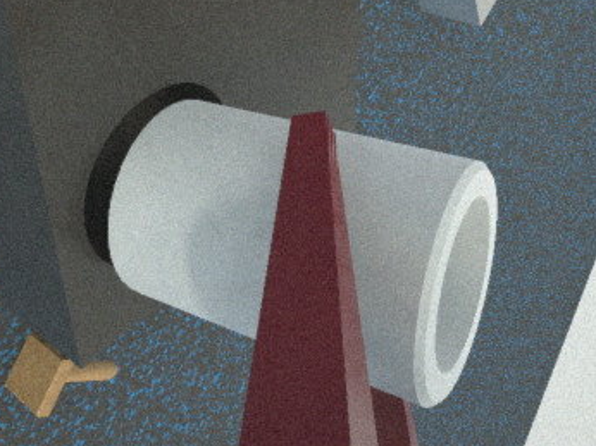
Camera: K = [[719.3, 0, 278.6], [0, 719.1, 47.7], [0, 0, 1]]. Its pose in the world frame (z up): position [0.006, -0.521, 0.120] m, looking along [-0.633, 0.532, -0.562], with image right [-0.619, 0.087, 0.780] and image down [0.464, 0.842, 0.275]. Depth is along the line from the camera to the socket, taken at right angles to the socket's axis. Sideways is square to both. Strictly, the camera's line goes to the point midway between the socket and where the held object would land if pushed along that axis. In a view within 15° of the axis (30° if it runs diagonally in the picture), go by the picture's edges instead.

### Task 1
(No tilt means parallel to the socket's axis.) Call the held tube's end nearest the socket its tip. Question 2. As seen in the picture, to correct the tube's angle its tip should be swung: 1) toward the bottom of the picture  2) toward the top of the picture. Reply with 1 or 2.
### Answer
2
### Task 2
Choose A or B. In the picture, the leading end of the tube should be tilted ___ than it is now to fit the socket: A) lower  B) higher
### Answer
B
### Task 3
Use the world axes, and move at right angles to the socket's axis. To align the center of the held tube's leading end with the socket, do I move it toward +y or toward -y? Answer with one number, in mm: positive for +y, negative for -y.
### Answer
-3
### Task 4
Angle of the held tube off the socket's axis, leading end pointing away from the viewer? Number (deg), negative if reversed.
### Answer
-1
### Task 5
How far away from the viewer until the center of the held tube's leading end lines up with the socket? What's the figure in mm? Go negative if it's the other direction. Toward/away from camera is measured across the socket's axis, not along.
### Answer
-3
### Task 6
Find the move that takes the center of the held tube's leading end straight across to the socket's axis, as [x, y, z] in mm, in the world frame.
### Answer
[-0.4, -3.3, 0.0]
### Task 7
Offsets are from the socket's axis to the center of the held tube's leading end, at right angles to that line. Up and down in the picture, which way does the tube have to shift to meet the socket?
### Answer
Up
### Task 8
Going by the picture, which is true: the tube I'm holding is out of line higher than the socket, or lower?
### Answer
lower
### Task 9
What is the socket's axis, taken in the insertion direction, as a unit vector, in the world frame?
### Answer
[0.00, 0.00, -1.00]
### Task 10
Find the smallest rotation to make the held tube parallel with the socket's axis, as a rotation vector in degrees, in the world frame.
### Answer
[-4, 9, 0]
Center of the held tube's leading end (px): (177, 195)
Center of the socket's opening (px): (164, 175)
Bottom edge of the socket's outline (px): (113, 265)
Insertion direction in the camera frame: [-0.78, -0.27, 0.56]
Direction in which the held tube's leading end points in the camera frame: [-0.86, -0.14, 0.50]
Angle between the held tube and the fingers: 64 degrees
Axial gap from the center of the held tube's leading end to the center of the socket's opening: 3 mm
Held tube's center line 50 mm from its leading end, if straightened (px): (396, 317)
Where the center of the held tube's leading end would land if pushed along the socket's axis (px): (165, 189)
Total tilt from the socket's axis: 10 degrees
